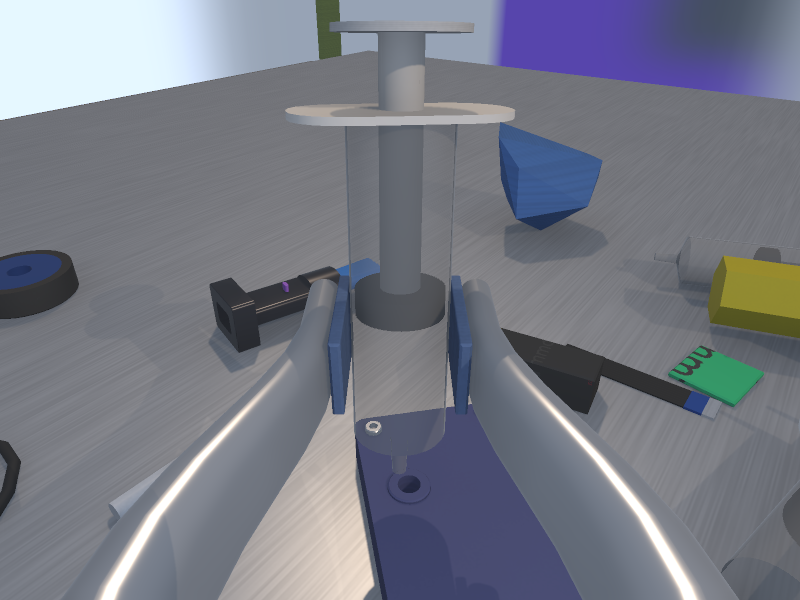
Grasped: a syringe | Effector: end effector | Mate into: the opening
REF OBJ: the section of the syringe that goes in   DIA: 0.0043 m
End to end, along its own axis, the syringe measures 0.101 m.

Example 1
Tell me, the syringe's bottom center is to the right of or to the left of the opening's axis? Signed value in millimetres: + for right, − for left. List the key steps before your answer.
Bottom at [399, 469], opening at [409, 484]
Gap along the axis ≈ 11.8 mm
Pushed straight in, it lands at [399, 501]
Its miss has a component of 9.9 px left
Scale that way ≈ 3.77 px/mm
Offset = 9.9 / 3.77 = 2.6 mm
So: -2.6
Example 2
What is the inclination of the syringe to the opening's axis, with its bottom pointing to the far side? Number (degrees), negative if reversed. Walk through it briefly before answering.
If it were straight, the syringe would be seen about 43° from end-on
It's seen about 51° from end-on
Its upper end leans 51 - 43 = 8° to the far side, so its bottom points to the near side
So: -8
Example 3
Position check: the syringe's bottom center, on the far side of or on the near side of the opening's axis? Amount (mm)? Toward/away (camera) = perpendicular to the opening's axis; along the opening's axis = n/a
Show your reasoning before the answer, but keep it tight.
Bottom at [399, 469], opening at [409, 484]
Gap along the axis ≈ 11.8 mm
Pushed straight in, it lands at [399, 501]
Its miss has a component of 17.9 px to the near side
Scale that way ≈ 2.99 px/mm
Offset = 17.9 / 2.99 = 6.0 mm
So: near side, 6.0 mm
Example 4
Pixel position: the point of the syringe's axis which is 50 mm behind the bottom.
[400, 284]
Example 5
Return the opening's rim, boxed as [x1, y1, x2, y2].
[397, 475, 420, 493]
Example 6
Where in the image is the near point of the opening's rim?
[409, 493]
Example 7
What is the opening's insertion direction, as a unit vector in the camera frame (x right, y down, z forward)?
[0.00, 0.86, 0.51]
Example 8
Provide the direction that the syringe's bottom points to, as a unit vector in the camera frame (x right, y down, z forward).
[-0.01, 0.92, 0.40]
